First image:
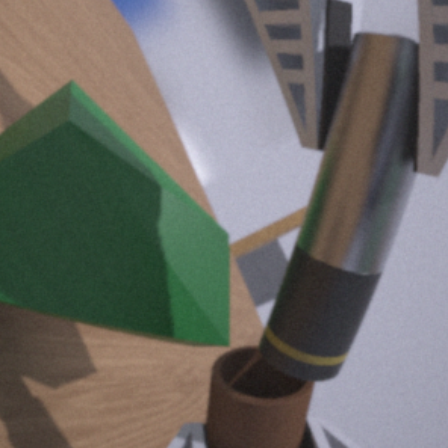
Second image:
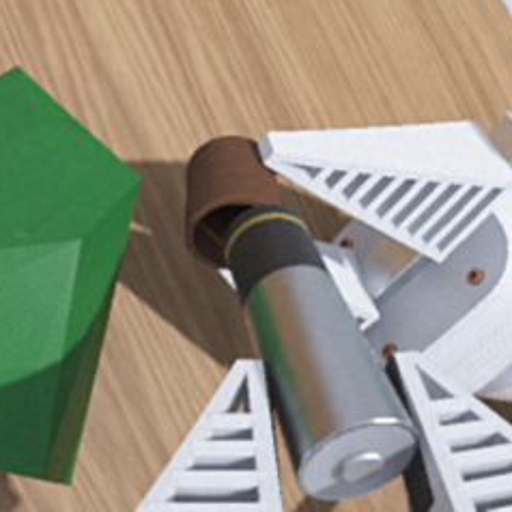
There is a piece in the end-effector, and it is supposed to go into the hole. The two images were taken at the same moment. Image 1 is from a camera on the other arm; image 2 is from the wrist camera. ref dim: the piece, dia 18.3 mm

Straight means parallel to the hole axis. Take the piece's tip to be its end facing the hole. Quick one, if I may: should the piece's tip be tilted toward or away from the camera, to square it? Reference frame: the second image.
Toward
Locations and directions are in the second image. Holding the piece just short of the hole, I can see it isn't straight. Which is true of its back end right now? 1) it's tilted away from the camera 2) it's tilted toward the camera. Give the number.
2
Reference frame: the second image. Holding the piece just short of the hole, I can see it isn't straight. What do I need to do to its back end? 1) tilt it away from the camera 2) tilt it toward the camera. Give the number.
1
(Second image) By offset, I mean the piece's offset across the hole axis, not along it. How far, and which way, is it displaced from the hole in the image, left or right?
6 mm right
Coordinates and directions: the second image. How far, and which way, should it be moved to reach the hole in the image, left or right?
6 mm left
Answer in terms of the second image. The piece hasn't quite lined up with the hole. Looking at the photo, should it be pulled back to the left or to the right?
It should be pulled back to the left.
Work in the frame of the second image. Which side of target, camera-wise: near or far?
Near.
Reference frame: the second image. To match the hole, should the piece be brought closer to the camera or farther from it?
Farther
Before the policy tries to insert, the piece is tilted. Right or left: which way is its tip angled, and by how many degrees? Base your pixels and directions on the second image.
Left, 8 degrees
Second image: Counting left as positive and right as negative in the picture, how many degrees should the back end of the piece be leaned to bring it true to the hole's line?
8°
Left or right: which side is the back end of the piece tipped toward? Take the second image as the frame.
Right
